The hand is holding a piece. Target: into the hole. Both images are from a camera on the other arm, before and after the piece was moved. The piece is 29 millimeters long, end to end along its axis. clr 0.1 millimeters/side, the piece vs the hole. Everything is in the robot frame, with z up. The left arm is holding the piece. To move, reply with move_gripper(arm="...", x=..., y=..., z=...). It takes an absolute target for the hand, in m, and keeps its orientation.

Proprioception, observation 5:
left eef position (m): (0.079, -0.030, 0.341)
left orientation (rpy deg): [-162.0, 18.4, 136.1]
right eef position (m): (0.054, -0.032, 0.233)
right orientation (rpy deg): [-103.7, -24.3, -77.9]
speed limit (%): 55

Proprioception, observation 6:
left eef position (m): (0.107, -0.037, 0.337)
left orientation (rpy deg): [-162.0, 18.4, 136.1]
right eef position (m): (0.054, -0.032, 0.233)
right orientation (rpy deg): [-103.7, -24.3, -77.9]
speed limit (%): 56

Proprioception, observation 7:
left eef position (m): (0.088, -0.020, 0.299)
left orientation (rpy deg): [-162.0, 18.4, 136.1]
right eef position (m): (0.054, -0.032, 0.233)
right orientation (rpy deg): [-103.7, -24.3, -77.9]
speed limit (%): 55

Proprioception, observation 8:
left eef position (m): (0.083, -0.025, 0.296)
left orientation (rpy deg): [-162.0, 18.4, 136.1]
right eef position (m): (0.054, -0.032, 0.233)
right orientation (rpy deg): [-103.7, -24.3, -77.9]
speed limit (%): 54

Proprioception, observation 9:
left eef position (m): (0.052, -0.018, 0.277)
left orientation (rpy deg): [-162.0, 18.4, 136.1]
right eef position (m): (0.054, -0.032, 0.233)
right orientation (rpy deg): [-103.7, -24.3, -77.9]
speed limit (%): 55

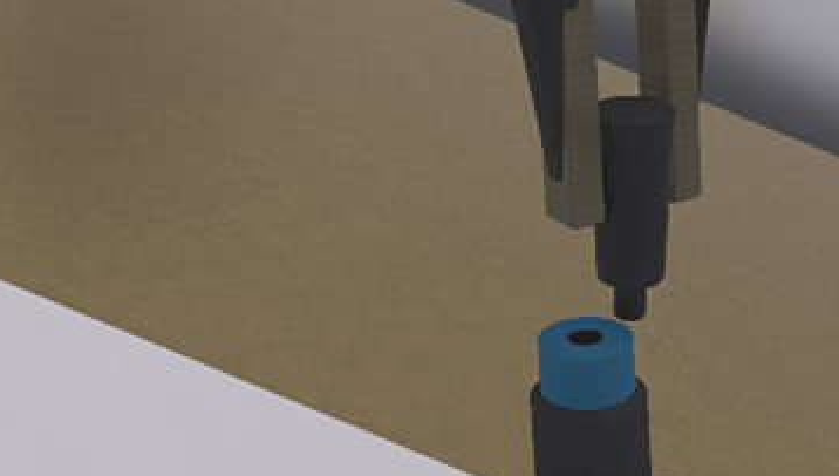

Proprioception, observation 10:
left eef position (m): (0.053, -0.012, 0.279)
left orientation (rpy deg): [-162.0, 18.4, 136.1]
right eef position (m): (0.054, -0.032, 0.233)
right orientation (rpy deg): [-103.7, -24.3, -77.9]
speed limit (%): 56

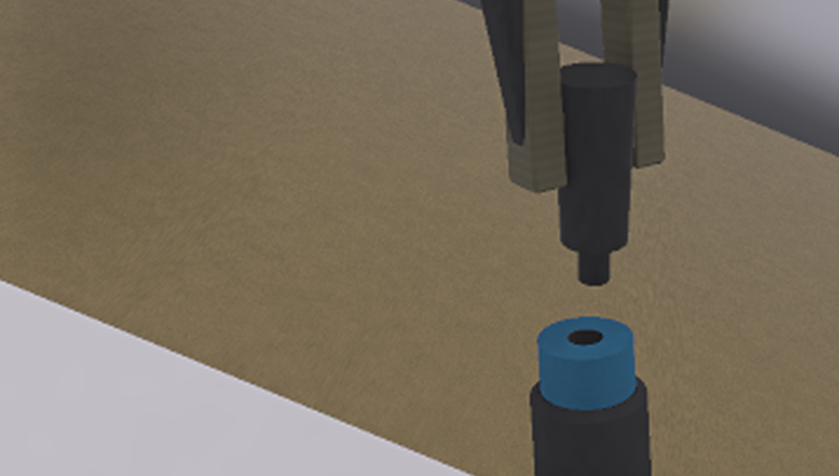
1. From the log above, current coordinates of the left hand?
(0.053, -0.012, 0.279)
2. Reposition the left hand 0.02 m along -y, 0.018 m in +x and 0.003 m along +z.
move_gripper(arm="left", x=0.071, y=-0.032, z=0.282)
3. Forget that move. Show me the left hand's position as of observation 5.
(0.079, -0.030, 0.341)
